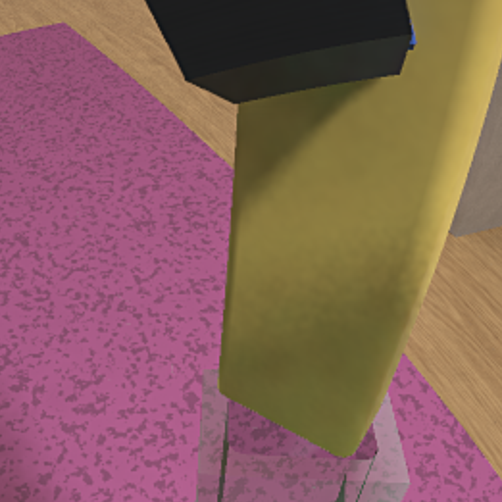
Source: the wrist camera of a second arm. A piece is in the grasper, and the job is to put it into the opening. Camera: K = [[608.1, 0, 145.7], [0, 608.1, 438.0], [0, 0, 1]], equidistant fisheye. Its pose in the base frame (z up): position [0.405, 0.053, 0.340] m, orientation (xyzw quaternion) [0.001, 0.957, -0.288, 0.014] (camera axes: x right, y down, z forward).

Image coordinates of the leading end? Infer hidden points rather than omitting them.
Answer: (300, 394)
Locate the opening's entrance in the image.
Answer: (302, 422)
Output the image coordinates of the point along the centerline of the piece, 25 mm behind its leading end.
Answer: (363, 104)
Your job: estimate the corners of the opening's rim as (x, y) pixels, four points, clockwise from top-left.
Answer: (227, 386), (366, 394), (380, 460), (228, 453)
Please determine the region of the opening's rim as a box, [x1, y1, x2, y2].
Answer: [227, 386, 380, 460]
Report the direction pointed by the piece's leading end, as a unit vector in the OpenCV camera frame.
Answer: [0.03, 0.57, 0.82]
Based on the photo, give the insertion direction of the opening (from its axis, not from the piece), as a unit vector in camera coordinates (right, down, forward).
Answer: [0.03, 0.66, 0.75]
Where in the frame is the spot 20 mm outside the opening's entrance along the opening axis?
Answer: (344, 213)
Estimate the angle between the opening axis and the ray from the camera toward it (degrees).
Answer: 45°
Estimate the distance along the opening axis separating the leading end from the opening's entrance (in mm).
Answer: 3.8 mm
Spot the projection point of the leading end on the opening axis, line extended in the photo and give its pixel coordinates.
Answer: (309, 390)
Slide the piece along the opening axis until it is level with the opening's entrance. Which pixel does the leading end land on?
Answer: (293, 426)
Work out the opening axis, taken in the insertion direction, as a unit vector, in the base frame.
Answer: [0.00, 0.14, -0.99]
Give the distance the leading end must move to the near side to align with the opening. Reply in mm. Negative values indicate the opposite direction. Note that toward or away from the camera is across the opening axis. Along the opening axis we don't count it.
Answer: -0.7
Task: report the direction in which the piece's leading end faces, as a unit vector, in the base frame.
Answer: [-0.01, 0.03, -1.00]
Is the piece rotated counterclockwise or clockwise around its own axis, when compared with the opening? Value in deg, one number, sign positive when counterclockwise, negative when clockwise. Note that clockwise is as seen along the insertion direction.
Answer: -31
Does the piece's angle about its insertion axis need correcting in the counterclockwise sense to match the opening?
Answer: Yes.
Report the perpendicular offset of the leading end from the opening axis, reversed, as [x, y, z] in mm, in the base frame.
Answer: [-0.9, -0.4, -0.1]
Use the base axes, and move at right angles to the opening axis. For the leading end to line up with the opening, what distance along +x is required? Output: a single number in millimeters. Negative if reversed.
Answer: -0.9
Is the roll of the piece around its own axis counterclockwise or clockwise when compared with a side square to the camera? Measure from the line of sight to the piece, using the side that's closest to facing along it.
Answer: clockwise
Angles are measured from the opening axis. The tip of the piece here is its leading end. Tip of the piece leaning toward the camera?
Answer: No
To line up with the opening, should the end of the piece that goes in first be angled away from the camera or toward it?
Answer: toward
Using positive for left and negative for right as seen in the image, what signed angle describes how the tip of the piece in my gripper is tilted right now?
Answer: 2°
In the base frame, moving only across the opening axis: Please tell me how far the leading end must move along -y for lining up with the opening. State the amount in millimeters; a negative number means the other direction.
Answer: 0.4
